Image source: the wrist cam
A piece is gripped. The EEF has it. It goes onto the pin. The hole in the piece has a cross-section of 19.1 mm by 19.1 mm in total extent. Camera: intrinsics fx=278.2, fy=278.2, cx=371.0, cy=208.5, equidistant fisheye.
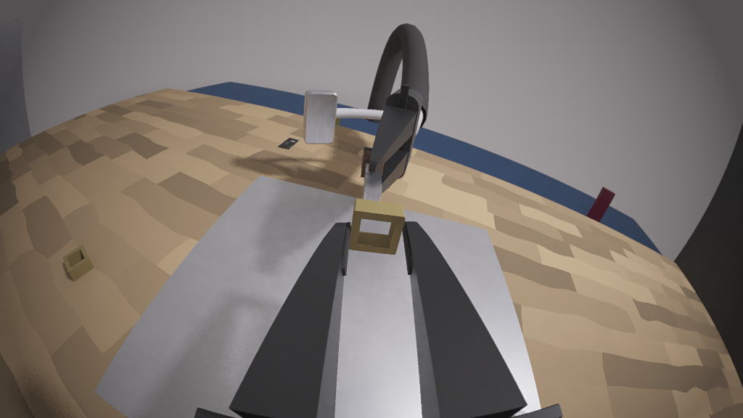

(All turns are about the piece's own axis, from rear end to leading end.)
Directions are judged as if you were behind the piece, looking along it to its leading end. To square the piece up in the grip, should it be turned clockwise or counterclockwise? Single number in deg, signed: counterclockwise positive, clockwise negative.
+9.7

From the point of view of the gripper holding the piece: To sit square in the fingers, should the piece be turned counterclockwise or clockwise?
Counterclockwise

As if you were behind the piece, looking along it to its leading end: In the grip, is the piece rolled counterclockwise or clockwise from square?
Clockwise

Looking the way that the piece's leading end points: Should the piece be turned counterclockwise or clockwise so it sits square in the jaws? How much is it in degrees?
9.7 deg counterclockwise
